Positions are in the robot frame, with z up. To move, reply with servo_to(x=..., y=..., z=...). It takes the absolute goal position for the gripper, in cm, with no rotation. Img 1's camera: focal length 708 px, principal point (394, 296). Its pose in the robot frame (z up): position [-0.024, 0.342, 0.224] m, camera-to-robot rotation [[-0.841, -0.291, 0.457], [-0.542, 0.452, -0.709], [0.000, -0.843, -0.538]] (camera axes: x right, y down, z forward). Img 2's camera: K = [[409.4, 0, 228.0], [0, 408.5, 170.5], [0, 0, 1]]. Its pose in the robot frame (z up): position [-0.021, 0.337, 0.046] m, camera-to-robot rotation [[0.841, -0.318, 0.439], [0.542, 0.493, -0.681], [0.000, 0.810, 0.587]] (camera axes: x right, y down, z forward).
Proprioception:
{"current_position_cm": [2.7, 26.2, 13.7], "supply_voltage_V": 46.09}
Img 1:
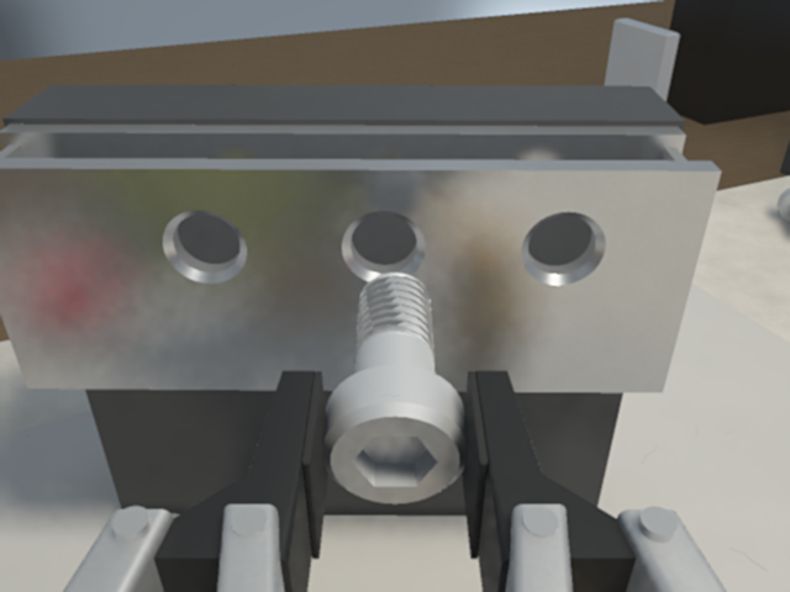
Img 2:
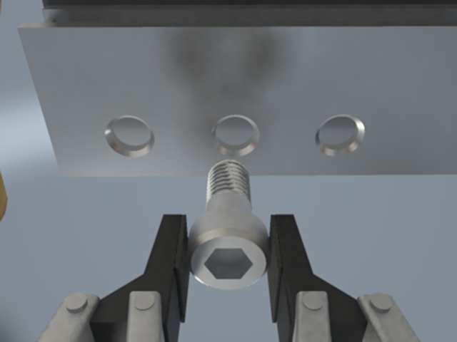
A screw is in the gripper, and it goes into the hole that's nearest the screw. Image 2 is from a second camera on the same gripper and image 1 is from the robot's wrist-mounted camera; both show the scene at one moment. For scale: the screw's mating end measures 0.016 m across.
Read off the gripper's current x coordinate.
2.7 cm
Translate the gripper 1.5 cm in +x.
servo_to(x=4.2, y=26.2, z=13.7)
